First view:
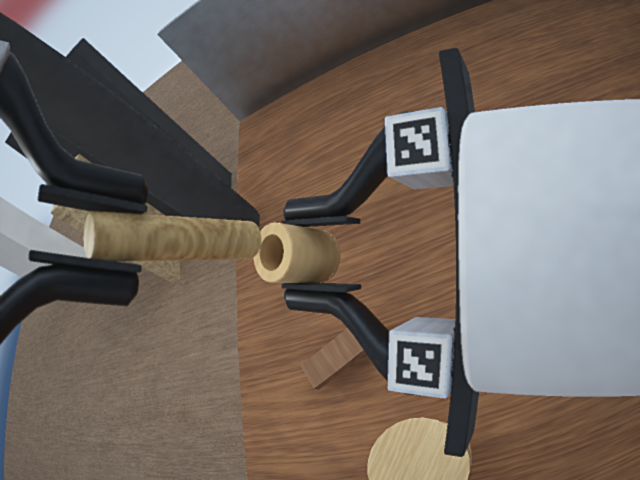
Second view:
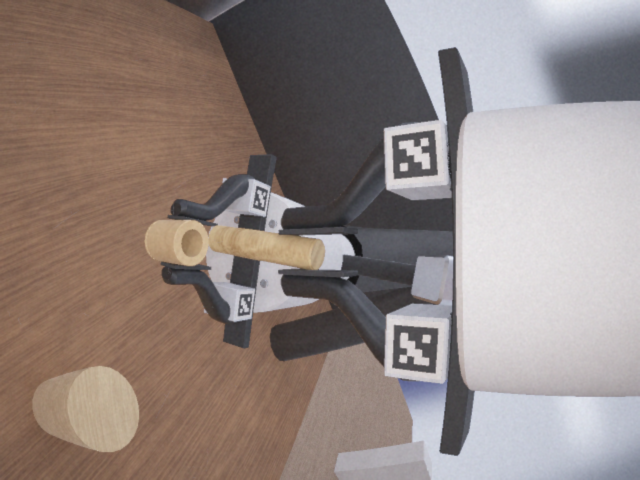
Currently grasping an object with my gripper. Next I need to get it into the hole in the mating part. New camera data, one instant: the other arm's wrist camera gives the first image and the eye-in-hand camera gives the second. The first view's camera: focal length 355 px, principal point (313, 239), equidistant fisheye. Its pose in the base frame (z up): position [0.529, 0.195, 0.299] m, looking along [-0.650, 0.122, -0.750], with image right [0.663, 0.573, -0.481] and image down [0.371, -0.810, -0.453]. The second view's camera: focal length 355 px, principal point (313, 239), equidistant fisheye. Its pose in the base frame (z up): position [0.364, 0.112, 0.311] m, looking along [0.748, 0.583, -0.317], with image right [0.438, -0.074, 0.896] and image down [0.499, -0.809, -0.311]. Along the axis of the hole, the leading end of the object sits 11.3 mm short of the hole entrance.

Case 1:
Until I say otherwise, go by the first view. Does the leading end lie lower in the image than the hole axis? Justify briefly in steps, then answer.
Leading end at (250, 240), hole at (271, 252)
Gap along the axis ≈ 11.3 mm
Pushed straight in, it lands at (279, 243)
Its miss has a component of 10.0 px up in the image
Scale that way ≈ 3.19 px/mm
Offset = 10.0 / 3.19 = 3.1 mm
Final answer: No
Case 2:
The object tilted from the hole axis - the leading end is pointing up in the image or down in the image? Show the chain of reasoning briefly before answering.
Leading end at (250, 240)
30 mm back along its center line: (155, 238)
If it were straight, that would be at (153, 229)
The difference has a component of 8.3 px down in the image
At about 4.2 px/mm, that's 8.3 / 4.2 = 2.0 mm
Its tail end leans asin(2.0 / 30) = 4° that way, so its leading end points up in the image
Final answer: Up
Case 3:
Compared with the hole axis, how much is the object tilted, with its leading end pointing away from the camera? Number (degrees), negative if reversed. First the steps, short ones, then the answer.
If it were straight, the object would be seen about 53° from end-on
It's seen about 50° from end-on
Its tail end leans 53 - 50 = 3° closer to the camera, so its leading end points farther from the camera
Final answer: 3
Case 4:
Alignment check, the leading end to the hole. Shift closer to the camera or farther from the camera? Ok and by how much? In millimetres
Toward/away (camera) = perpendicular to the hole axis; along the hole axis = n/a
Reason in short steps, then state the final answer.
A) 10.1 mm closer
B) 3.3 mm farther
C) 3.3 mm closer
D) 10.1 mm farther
The first view: leading end at (250, 240), hole at (271, 252)
The second view: leading end at (217, 238), hole at (192, 243)
Let g be the gap along the axis, d the offset away from the first view's camera, and s the offset downward in the first view
s ≈ -3.1 mm
In the first view it looks 6.4 mm out along the axis: 0.76 g + 0.65 d + 0.01 s = 6.4
In the second view it looks 9.9 mm out along the axis: 0.63 g - 0.78 d - 0.09 s = 9.9
Solving: g = 11.2 mm, d = -3.3 mm
Final answer: B
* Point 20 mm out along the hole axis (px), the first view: (217, 248)
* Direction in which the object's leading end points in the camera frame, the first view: [0.64, 0.02, 0.77]
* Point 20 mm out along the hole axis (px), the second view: (224, 245)
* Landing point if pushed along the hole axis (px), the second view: (199, 237)
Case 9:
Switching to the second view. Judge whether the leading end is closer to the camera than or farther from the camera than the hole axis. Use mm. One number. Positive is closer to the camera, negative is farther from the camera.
-3.7
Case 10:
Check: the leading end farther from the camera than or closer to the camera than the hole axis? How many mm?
Farther, 3.7 mm
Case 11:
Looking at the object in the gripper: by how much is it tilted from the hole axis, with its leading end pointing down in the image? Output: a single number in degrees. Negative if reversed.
-4
